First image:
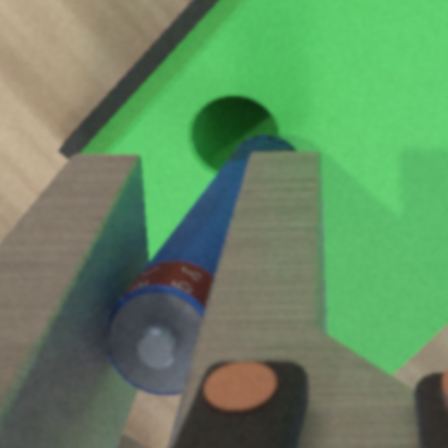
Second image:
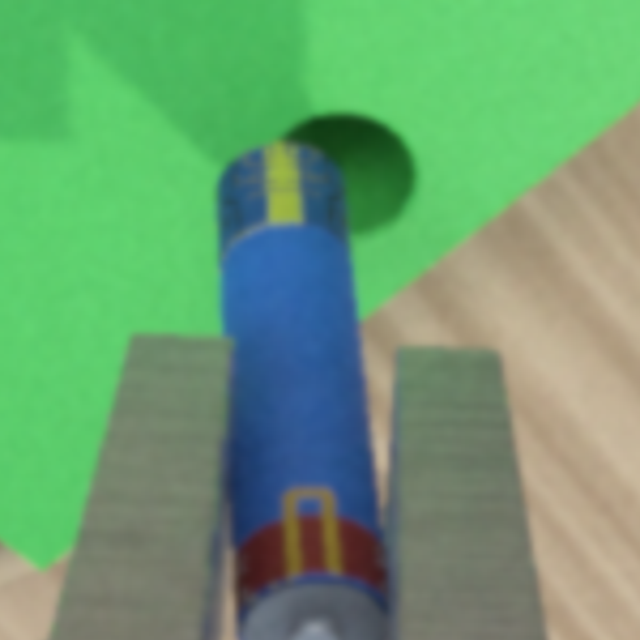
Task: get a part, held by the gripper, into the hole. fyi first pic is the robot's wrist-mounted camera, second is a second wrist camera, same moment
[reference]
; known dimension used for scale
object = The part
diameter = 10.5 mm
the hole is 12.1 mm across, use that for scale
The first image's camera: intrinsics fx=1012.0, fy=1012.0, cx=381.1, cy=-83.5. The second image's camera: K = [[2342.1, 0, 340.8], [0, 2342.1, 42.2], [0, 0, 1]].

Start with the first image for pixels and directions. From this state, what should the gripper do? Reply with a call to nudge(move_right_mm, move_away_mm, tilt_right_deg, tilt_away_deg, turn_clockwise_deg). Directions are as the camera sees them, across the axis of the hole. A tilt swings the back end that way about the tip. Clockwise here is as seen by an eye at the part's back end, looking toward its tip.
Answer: nudge(-5.5, -0.6, 8, 7, 0)
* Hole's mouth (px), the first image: (234, 137)
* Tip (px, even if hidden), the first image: (267, 172)
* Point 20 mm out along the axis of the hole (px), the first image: (210, 216)
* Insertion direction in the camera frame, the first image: [0.01, -0.26, 0.97]
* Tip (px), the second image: (279, 189)
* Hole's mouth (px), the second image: (342, 178)
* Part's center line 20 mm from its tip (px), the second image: (293, 367)
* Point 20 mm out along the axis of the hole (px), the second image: (337, 317)
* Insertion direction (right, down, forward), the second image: [0.02, -0.48, 0.88]
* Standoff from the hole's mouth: 5.7 mm
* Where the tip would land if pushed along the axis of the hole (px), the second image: (282, 152)
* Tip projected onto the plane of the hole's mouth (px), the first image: (272, 151)
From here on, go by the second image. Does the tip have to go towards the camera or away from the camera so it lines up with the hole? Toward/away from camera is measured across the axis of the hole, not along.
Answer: Away
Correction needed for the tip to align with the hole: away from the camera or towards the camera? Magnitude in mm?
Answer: 2.1 mm away
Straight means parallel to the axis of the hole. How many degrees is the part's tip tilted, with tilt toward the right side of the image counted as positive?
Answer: -6°
